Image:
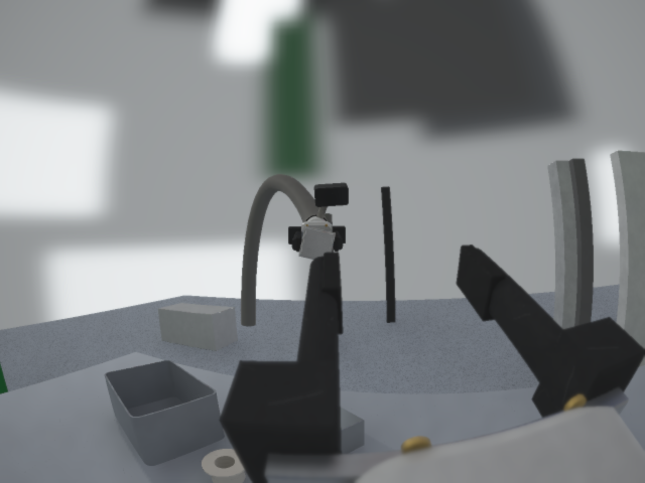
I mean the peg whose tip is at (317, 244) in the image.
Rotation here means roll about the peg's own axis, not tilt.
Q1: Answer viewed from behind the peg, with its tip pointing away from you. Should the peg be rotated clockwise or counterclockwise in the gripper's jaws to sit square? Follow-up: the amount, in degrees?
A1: clockwise, 13.9 degrees
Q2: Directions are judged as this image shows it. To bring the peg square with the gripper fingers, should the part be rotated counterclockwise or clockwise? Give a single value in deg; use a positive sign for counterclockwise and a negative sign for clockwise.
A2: 13.9
